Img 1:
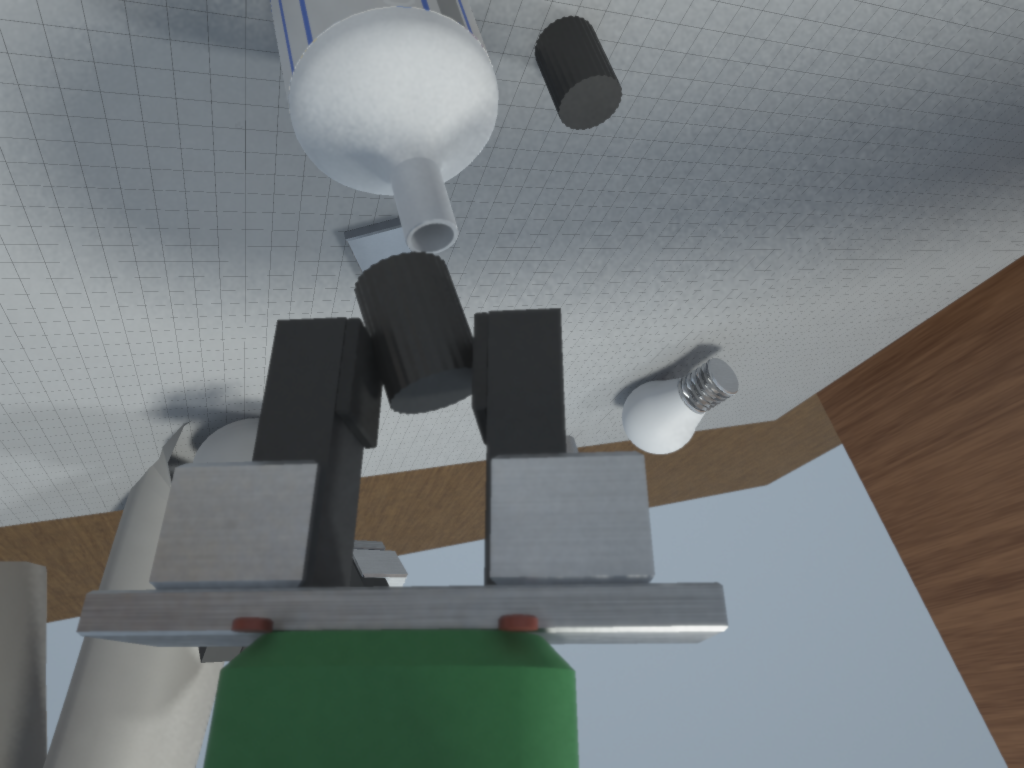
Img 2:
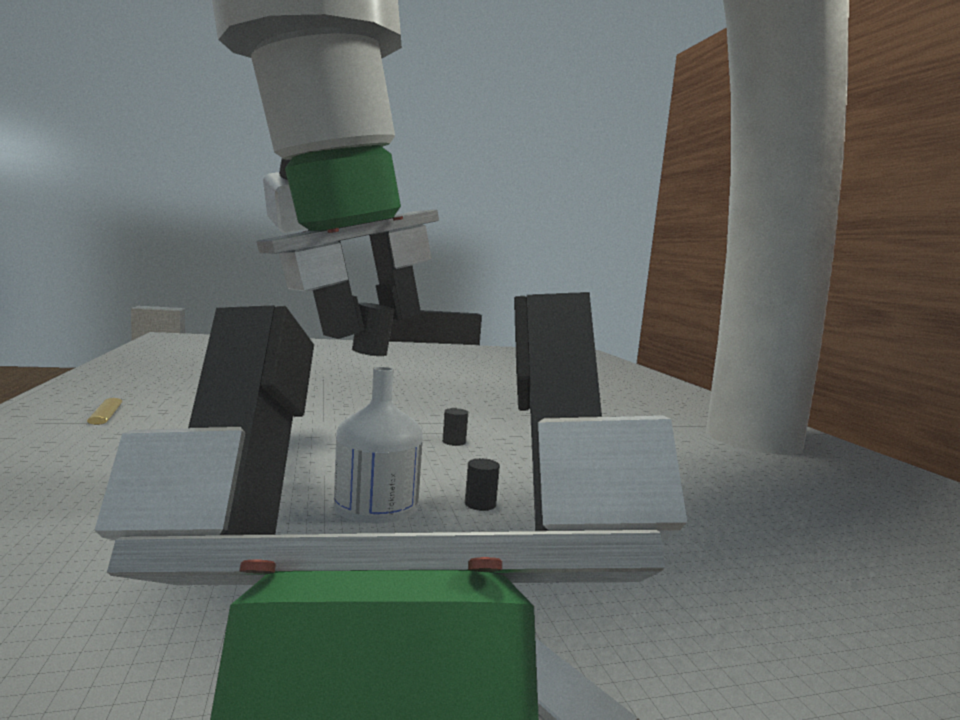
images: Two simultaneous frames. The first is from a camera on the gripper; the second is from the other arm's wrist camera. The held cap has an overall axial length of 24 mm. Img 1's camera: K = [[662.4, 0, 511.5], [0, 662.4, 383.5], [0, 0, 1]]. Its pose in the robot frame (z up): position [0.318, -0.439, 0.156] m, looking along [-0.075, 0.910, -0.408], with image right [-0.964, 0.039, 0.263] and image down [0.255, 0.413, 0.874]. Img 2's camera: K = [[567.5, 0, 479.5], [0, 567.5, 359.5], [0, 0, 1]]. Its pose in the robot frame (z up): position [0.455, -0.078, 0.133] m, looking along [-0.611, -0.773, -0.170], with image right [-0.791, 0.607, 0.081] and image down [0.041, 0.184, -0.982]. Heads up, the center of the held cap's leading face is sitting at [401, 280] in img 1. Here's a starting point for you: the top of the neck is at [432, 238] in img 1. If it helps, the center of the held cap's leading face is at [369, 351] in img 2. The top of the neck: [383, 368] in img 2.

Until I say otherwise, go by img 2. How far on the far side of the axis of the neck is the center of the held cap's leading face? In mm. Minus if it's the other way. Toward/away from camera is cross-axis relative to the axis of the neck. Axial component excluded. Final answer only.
-2
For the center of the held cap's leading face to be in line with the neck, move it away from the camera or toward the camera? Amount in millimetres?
away, 2 mm
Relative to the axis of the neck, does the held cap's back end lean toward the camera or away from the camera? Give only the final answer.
toward
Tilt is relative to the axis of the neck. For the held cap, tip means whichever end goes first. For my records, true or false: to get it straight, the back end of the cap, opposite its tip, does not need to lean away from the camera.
False
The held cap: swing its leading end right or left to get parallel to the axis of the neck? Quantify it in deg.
right, 6°
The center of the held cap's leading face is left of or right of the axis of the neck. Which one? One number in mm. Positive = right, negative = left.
-7
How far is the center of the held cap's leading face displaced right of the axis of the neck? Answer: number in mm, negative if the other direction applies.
-7
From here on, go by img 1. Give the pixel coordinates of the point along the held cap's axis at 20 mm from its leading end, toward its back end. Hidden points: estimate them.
[433, 374]
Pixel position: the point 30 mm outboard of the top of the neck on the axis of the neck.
[468, 371]
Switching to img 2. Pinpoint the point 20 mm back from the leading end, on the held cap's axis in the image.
[375, 313]
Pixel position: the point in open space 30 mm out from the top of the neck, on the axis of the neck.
[386, 310]
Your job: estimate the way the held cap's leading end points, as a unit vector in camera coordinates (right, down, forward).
[-0.19, 0.96, 0.19]
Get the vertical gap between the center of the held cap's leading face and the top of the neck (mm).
9 mm
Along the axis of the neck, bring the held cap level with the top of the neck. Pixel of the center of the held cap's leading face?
[368, 369]
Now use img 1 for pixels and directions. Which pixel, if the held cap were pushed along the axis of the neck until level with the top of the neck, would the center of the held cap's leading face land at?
[392, 242]
